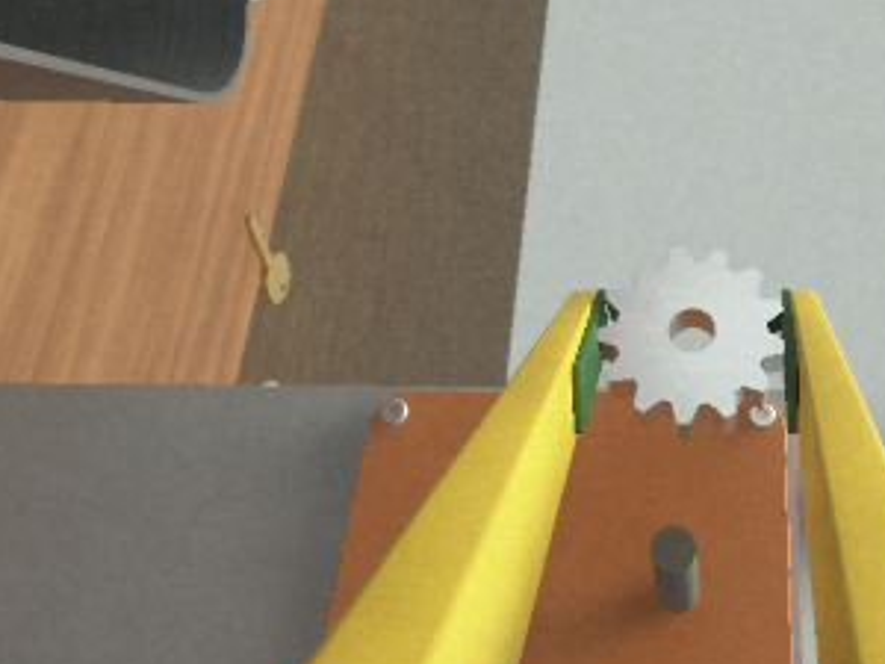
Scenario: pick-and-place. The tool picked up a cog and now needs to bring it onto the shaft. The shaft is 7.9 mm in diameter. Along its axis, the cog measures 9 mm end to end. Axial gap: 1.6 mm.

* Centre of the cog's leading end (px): [692, 349]
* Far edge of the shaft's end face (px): [671, 525]
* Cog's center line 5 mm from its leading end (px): [692, 339]
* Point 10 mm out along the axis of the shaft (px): [671, 535]
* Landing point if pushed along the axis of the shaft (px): [693, 352]

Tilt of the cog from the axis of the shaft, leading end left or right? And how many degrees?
0°

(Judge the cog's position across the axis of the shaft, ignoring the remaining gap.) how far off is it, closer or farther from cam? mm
farther, 35.3 mm

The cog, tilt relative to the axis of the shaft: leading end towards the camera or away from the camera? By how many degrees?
0°
